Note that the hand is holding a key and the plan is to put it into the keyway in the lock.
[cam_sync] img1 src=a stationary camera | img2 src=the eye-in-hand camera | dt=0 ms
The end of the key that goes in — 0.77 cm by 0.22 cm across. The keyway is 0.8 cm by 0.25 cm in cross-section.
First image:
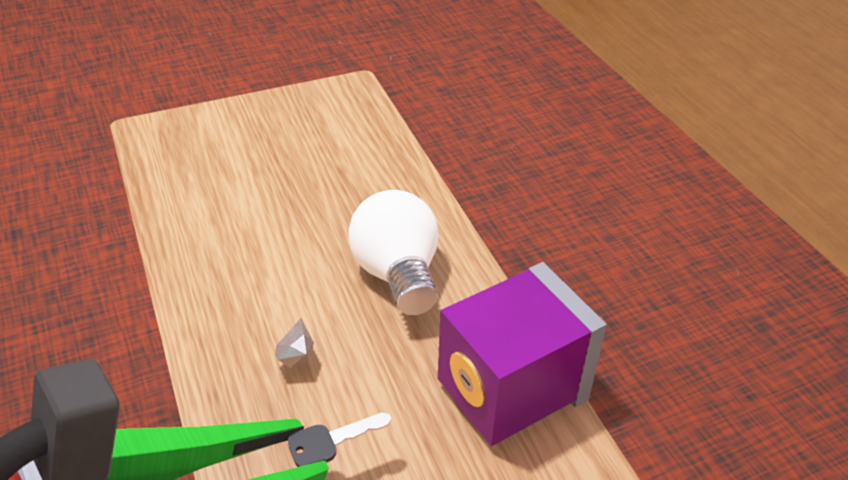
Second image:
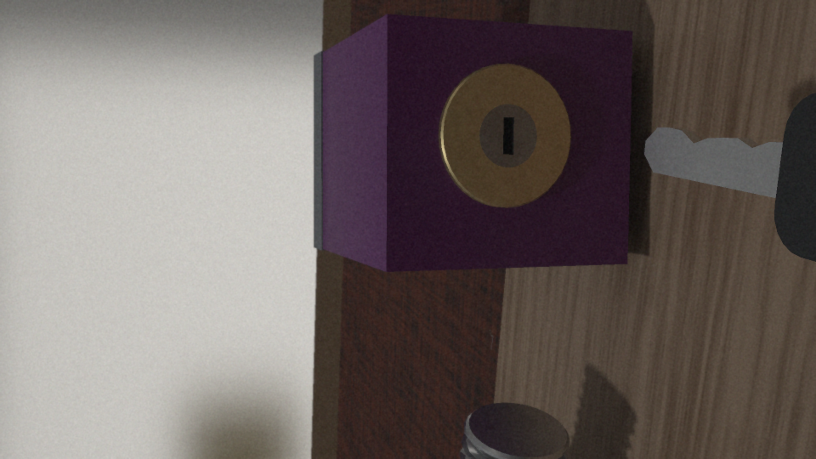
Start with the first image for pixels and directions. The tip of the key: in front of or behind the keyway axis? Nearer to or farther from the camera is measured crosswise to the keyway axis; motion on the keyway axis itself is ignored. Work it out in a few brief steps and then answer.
The first image: leading end at [390, 417], keyway at [465, 380]
The second image: leading end at [650, 147], keyway at [508, 135]
Let g be the gap along the axis, d the offset away from the first image's camera, and s the offset downward in the first image
s ≈ -0.3 mm
In the first image it looks 43.4 mm out along the axis: 0.93 g + 0.37 d = 43.4
In the second image it looks 4.3 mm across the axis (down is positive): 0.62 d - 0.79 s = 4.3
Solving: g = 44.1 mm, d = 6.6 mm
Answer: Behind
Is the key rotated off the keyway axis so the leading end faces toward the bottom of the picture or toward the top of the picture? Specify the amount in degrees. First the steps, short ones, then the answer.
Leading end at [390, 417]
50 mm back along its center line: [297, 452]
If it were straight, that would be at [302, 461]
The difference has a component of 10.7 px toward the top of the picture
At about 2.04 px/mm, that's 10.7 / 2.04 = 5.2 mm
Its tail end leans asin(5.2 / 50) = 6° that way, so its leading end points toward the bottom of the picture
Answer: 6° down
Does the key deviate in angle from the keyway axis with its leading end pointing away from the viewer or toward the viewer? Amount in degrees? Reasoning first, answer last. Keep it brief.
If it were straight, the key would be seen about 73° from end-on
It's seen about 78° from end-on
Its tail end leans 78 - 73 = 5° away from the viewer, so its leading end points toward the viewer
Answer: 5° toward
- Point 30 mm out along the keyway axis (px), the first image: [417, 404]
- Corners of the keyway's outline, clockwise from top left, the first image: [461, 373], [470, 384], [469, 387], [461, 376]
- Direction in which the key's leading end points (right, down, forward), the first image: [0.91, -0.28, 0.31]
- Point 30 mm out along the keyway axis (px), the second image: [579, 128]
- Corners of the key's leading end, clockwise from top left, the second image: [645, 140], [656, 140], [655, 154], [644, 154]
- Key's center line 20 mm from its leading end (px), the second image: [729, 160]
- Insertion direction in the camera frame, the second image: [-0.32, -0.06, 0.94]
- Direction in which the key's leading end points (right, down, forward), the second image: [-0.32, -0.19, 0.93]
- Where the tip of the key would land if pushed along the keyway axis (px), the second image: [531, 153]
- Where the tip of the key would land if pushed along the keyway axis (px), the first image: [461, 381]
